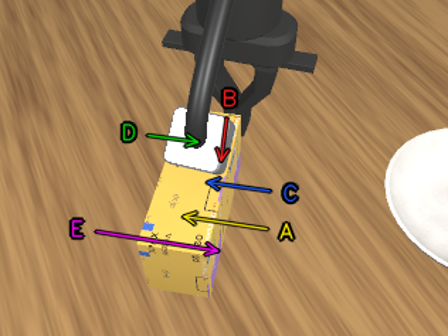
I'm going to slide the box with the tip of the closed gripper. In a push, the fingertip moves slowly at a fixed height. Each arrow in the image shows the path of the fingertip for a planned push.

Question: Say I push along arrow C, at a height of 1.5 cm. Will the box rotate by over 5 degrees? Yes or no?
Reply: Yes
